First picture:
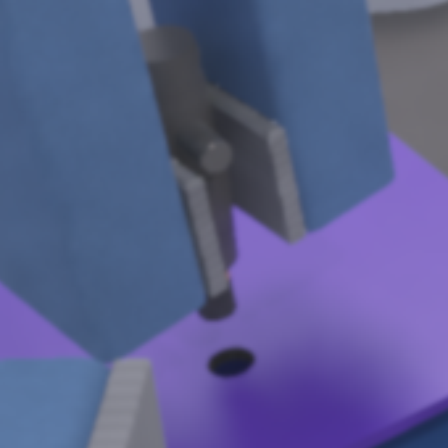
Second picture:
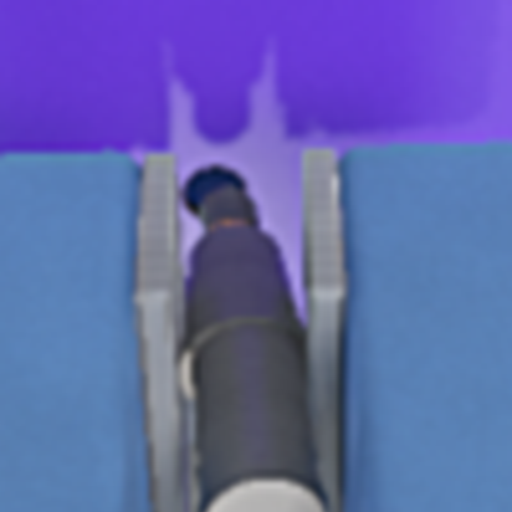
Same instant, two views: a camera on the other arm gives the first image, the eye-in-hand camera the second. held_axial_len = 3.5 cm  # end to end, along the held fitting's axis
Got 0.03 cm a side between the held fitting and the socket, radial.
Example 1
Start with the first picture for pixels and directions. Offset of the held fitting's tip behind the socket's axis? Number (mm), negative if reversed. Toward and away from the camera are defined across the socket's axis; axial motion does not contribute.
+2.3
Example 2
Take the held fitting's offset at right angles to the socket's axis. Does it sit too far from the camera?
Yes.
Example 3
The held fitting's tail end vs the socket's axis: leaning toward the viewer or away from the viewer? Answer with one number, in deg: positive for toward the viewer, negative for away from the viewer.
0.0
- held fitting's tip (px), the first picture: (217, 309)
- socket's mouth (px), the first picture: (231, 362)
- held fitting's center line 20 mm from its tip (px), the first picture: (185, 163)
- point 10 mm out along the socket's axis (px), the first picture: (216, 292)
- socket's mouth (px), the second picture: (214, 193)
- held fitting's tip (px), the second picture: (229, 211)
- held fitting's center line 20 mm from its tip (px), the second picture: (247, 373)
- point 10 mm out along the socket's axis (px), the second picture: (221, 265)
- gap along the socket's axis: 5.9 mm
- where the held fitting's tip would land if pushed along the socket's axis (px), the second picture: (224, 170)
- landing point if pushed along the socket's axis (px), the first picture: (226, 350)
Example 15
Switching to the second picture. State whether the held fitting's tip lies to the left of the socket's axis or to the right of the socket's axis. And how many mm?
right, 1.0 mm
